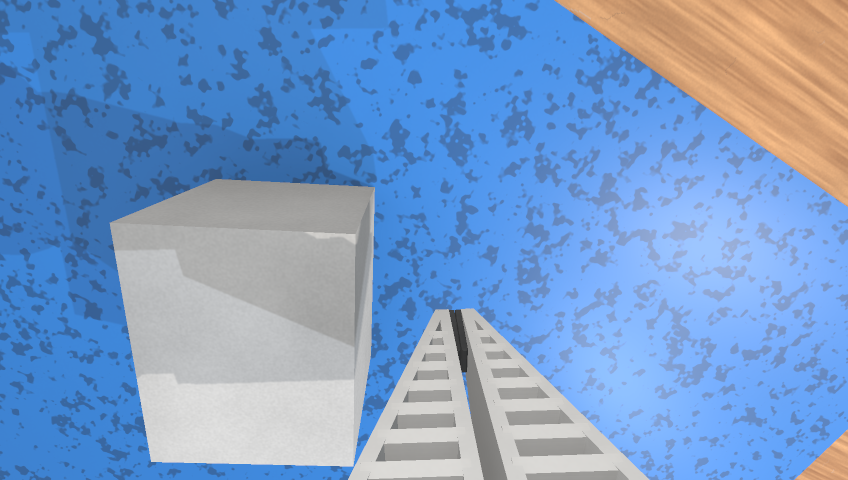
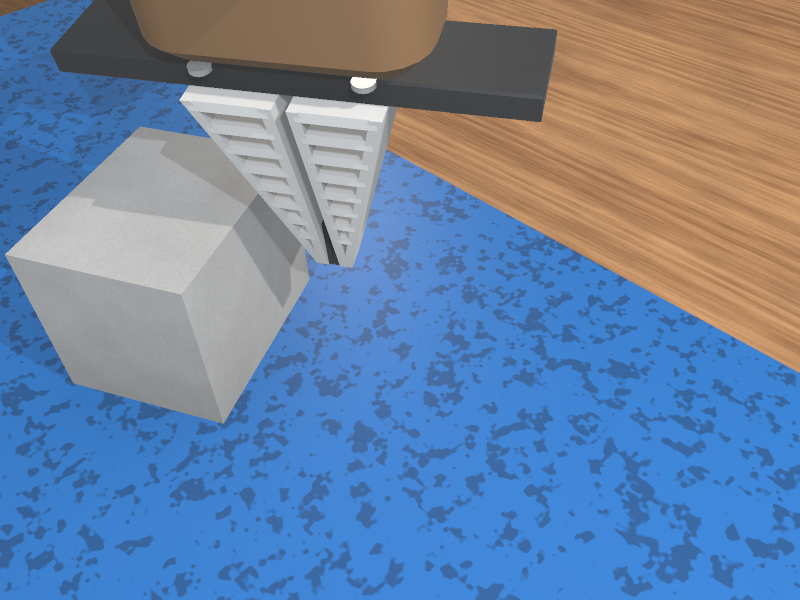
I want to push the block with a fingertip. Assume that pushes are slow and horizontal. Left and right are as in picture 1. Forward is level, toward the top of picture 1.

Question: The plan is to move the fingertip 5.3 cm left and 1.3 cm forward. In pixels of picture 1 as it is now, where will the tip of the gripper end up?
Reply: [243, 276]

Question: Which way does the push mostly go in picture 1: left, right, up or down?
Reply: left

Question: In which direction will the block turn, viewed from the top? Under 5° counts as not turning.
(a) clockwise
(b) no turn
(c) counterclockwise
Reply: c
